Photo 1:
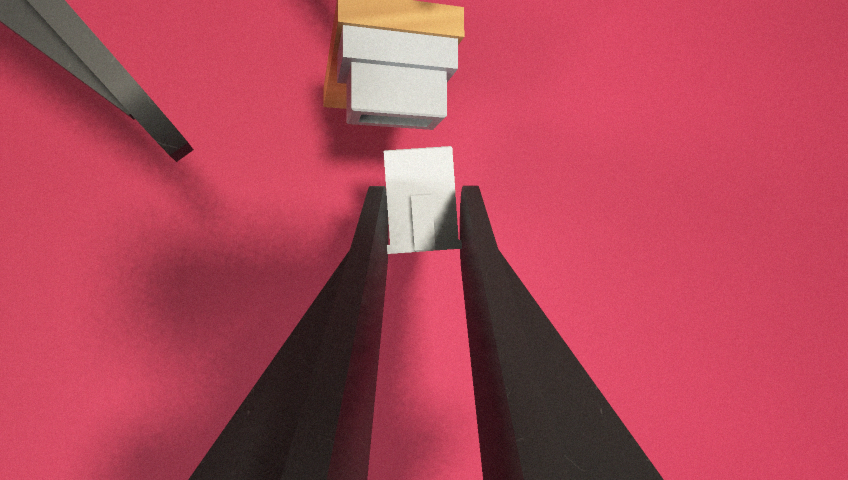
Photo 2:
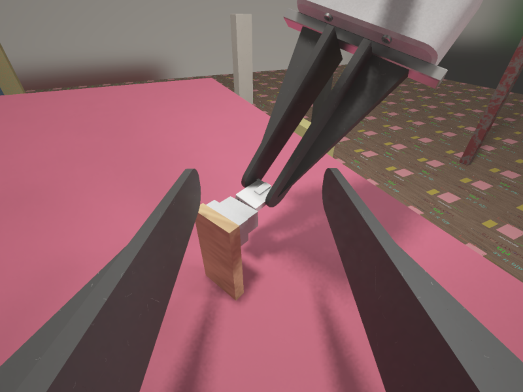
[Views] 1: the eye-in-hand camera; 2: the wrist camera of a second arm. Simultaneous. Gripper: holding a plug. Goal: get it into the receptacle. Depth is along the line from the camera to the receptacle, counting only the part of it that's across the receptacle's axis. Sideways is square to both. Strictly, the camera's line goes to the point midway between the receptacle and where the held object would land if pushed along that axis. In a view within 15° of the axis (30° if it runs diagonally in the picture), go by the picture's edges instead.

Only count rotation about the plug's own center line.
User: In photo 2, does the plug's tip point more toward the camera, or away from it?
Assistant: Toward

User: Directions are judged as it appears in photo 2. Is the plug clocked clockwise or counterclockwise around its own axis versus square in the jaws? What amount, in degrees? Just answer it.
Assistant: Counterclockwise, 1°

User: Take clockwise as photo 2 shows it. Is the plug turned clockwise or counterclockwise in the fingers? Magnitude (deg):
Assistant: Counterclockwise, 1°
